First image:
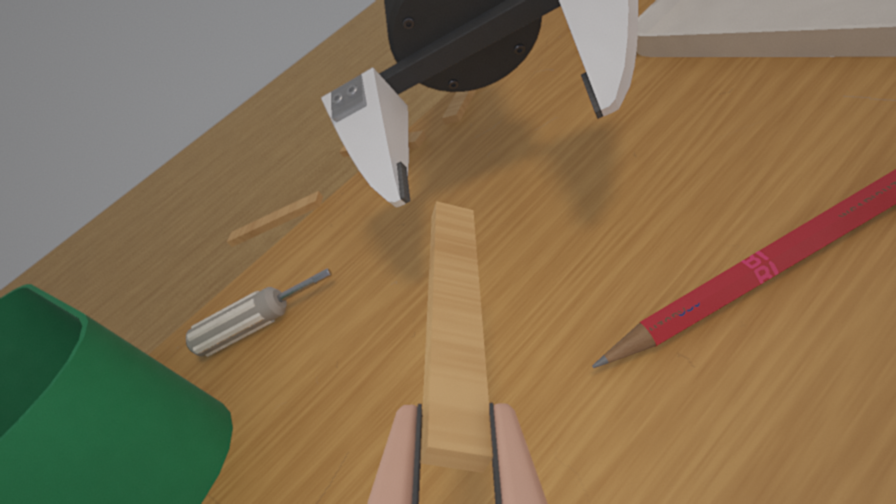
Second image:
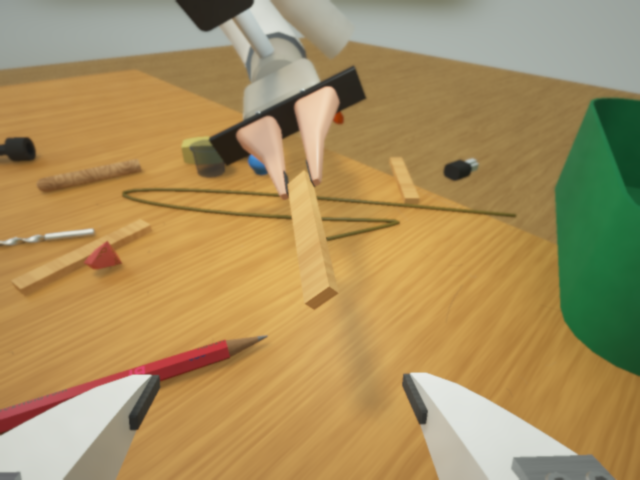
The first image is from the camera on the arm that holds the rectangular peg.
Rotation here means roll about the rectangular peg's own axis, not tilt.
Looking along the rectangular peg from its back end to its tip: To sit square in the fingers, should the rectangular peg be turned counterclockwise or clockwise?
Counterclockwise

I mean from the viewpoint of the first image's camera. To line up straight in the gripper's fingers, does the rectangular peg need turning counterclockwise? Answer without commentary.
Yes

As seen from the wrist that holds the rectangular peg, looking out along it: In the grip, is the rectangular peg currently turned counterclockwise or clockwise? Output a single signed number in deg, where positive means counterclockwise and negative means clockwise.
-17
